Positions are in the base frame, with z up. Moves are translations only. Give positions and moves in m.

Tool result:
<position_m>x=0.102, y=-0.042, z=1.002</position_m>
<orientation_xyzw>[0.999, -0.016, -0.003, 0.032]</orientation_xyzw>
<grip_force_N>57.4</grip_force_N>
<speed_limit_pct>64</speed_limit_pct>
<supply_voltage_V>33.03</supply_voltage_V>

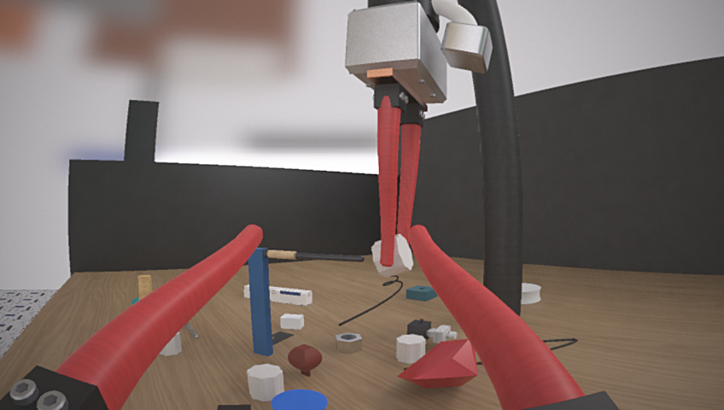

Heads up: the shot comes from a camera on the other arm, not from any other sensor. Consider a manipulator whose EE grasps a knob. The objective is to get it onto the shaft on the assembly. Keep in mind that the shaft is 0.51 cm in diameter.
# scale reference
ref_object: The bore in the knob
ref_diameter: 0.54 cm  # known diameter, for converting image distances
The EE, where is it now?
x=0.102, y=-0.042, z=1.002

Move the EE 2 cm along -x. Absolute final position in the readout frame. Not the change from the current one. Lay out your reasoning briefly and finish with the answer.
Now at x=0.102, y=-0.042, z=1.002
Move by x=-0.020, y=0.000, z=0.000
x: 0.102 - 0.020 = 0.082
y: -0.042 + 0.000 = -0.042
z: 1.002 + 0.000 = 1.002
Answer: x=0.082, y=-0.042, z=1.002

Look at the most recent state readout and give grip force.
57.4 N
